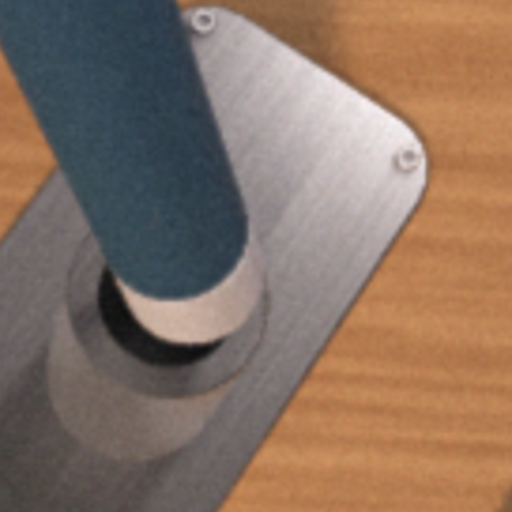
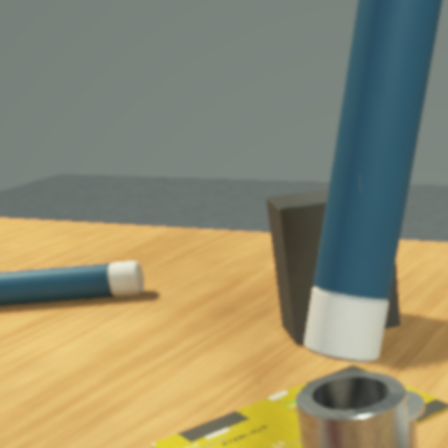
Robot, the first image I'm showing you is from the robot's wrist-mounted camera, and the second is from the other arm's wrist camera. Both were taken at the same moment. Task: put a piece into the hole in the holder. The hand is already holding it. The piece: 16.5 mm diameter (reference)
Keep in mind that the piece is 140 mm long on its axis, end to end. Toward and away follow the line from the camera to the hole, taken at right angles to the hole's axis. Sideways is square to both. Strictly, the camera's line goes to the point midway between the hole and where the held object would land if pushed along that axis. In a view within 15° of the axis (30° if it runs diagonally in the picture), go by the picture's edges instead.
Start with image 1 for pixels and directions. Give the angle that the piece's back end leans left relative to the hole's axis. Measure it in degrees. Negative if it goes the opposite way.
18
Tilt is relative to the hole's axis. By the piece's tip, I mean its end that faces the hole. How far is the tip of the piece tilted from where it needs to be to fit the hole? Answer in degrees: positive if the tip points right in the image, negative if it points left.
+18°
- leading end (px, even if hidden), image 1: (195, 280)
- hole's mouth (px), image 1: (168, 296)
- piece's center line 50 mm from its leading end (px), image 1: (112, 81)
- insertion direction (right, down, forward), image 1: [-0.06, 0.35, 0.93]
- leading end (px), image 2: (341, 354)
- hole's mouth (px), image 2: (350, 392)
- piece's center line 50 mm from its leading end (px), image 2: (380, 117)
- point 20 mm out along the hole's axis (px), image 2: (342, 308)
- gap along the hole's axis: 10 mm
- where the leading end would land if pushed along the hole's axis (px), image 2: (345, 396)
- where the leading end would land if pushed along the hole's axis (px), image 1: (185, 300)
